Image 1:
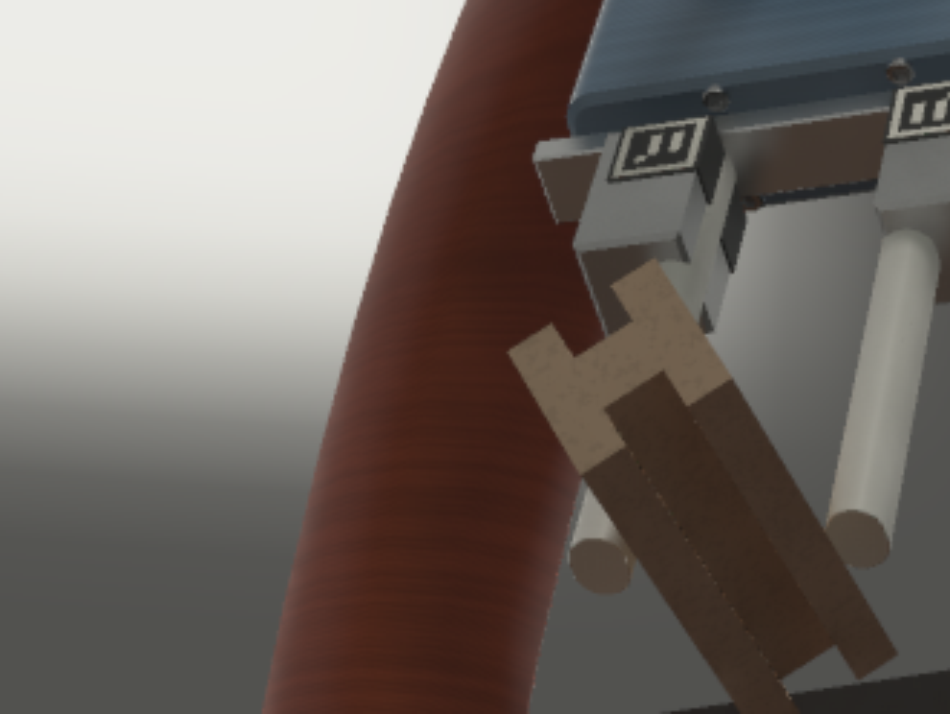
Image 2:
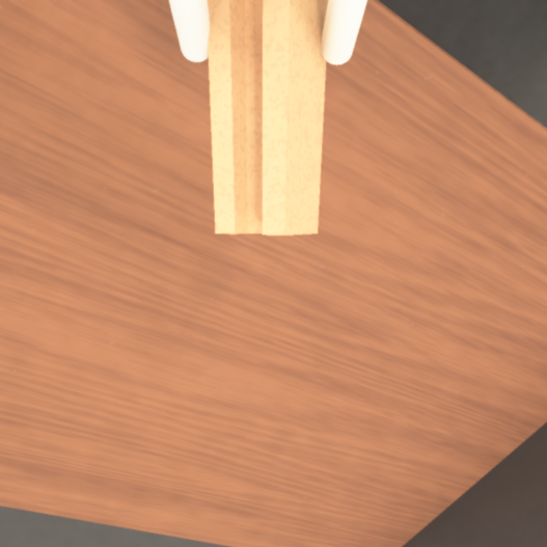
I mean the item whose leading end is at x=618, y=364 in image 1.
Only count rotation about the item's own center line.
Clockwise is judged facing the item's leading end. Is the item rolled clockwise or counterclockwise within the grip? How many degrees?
30° counterclockwise

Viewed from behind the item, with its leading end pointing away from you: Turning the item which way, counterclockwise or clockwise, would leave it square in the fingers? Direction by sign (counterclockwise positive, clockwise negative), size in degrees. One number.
30

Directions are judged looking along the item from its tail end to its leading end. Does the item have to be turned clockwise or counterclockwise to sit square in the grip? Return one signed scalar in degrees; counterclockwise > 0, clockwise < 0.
30
